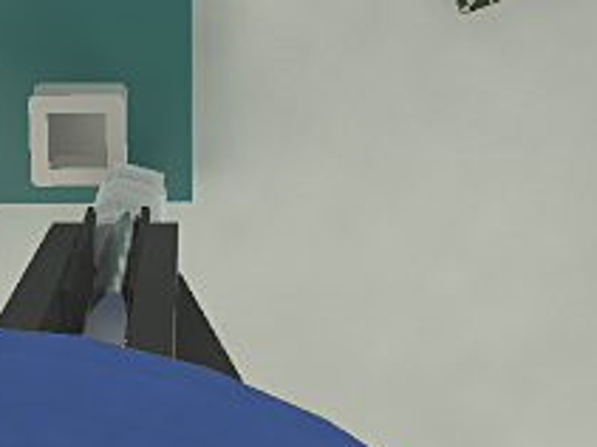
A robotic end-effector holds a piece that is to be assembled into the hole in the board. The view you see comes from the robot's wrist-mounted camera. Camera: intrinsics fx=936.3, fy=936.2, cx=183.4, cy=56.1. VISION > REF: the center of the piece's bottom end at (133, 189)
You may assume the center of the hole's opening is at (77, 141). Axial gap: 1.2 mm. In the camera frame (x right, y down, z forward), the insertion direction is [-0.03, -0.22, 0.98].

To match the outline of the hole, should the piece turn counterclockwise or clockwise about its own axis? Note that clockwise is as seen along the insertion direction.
Counterclockwise

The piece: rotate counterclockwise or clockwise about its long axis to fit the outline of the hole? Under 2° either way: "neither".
Counterclockwise

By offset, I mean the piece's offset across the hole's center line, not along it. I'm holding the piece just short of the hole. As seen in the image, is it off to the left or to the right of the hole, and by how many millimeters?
To the right, 10.5 mm

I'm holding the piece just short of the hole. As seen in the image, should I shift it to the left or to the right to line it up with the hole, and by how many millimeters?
To the left, 10.5 mm

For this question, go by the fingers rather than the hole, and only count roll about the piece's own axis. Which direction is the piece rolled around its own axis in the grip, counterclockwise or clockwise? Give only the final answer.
Clockwise

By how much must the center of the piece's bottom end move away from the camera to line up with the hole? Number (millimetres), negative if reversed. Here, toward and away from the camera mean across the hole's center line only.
-6.5

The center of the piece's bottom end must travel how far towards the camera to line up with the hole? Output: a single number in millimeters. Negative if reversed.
6.5
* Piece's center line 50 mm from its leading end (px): (103, 333)
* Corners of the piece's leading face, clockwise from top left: (115, 160), (163, 173), (150, 218), (103, 205)
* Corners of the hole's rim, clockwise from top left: (47, 113), (106, 112), (107, 168), (49, 169)
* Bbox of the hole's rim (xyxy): [47, 112, 107, 169]
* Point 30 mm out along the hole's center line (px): (58, 208)
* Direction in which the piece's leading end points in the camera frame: [0.02, -0.19, 0.98]
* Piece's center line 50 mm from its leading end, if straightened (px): (121, 342)
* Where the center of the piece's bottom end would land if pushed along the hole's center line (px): (133, 187)
